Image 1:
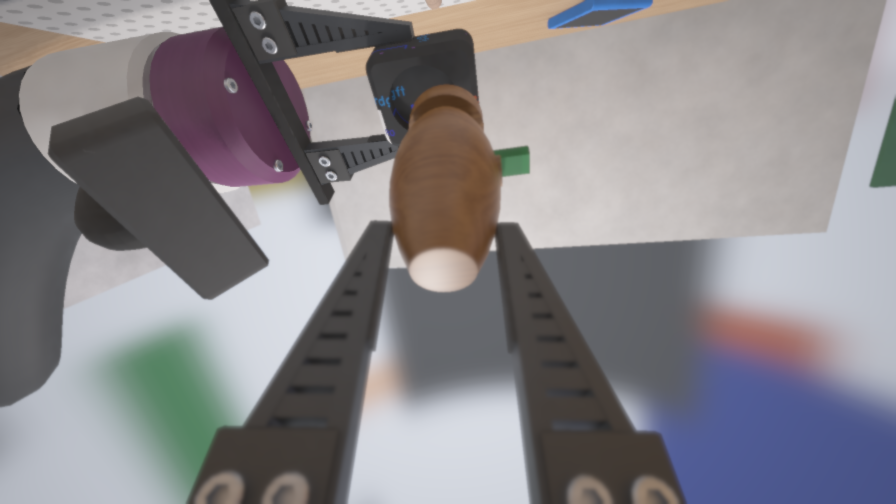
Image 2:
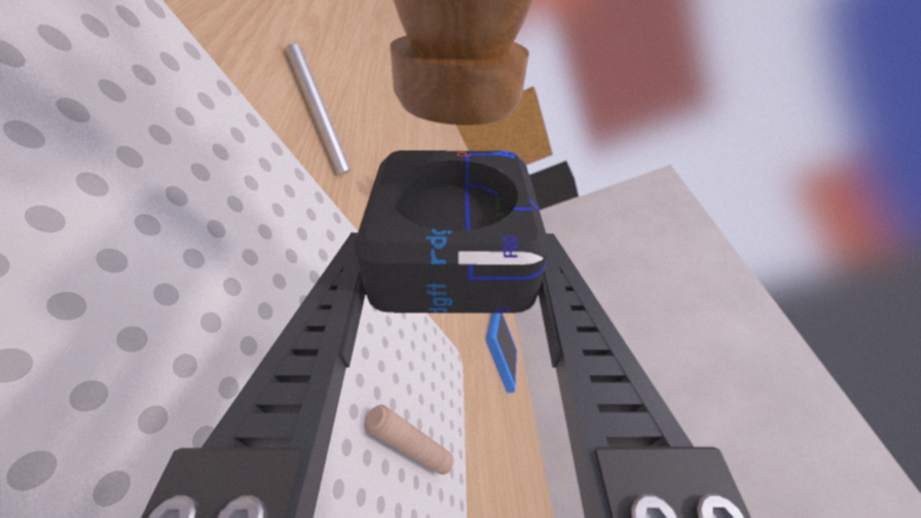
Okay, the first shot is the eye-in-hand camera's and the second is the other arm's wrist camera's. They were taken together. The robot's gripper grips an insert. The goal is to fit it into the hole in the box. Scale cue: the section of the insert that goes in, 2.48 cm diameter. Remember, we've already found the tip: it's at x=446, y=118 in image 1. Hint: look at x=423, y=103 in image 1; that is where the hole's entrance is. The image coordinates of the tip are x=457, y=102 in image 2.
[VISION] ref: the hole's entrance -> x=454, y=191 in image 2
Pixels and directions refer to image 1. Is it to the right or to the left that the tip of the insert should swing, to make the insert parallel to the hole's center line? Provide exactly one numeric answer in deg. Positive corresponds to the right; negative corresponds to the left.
1
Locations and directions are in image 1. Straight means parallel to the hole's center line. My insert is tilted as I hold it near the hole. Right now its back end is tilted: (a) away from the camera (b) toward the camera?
a
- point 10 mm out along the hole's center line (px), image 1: x=421, y=114
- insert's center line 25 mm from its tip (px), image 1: x=445, y=158
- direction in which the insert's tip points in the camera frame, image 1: [0.01, -0.74, 0.67]
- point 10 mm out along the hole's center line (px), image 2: x=454, y=145
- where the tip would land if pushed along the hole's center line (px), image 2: x=457, y=169
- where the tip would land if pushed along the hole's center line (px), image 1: x=447, y=100
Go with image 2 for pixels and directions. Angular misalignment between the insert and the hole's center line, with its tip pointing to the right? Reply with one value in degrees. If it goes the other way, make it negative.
-2
